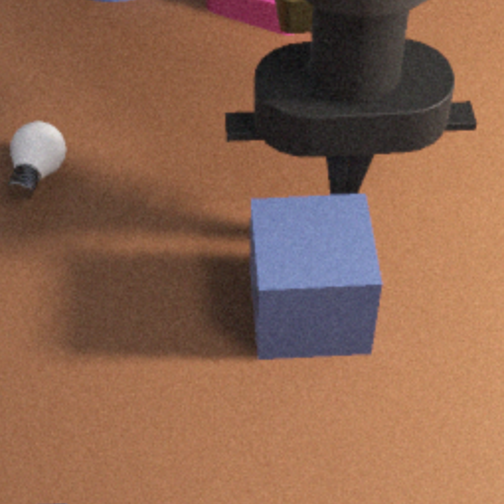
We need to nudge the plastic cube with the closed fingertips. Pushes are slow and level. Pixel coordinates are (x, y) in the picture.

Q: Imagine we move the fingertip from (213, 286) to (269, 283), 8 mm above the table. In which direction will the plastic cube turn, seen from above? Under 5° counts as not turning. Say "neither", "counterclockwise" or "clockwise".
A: clockwise
